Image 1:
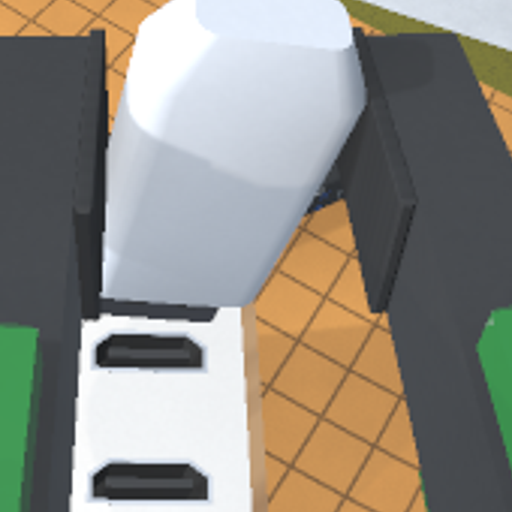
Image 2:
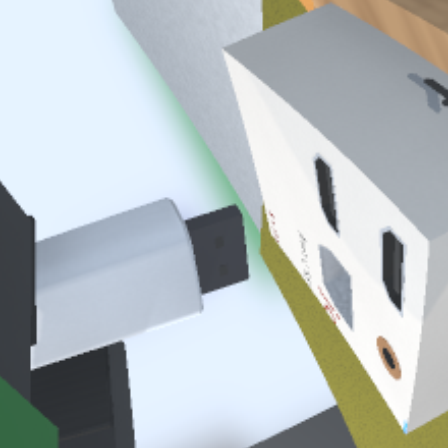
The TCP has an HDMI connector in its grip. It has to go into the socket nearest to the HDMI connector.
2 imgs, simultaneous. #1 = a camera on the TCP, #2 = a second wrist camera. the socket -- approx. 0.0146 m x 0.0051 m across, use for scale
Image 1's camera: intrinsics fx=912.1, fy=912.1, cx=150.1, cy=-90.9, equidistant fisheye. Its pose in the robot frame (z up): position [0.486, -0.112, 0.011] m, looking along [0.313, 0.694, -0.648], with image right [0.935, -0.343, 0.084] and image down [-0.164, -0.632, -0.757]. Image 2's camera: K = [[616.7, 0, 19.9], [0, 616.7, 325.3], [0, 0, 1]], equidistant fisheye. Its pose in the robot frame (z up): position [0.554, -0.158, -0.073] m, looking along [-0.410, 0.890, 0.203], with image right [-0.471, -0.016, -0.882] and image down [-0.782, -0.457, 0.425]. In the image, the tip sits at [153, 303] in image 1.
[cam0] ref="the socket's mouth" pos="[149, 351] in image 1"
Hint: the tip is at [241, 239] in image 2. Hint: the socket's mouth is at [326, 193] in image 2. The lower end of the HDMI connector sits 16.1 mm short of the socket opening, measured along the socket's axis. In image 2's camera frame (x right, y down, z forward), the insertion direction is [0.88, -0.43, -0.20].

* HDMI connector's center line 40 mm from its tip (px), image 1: [243, 90]
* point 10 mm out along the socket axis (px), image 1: [156, 323]
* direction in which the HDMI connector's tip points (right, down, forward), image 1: [-0.20, 0.78, 0.59]
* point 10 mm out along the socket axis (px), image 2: [273, 218]
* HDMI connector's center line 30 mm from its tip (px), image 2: [61, 299]
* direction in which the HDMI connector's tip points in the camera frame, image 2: [0.94, -0.31, -0.17]
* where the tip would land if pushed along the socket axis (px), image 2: [327, 197]
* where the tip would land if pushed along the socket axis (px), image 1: [143, 351]

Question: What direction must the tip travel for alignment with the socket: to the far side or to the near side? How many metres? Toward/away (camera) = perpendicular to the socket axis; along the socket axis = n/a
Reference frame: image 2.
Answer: near side, 0.001 m

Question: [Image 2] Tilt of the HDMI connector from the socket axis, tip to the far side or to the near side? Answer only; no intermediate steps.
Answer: far side

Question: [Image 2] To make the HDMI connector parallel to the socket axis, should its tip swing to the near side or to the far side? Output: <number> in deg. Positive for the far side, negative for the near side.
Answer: -2

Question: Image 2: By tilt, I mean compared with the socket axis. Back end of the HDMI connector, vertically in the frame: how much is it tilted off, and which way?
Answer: 7°, up

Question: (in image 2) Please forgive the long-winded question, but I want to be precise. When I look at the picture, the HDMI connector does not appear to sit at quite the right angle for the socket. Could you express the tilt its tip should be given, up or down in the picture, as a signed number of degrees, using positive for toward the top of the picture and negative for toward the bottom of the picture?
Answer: +7°

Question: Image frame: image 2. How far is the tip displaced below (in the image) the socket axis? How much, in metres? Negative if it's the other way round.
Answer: +0.001

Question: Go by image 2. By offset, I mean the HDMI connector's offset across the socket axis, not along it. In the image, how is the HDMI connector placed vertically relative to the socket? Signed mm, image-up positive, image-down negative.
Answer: -1 mm
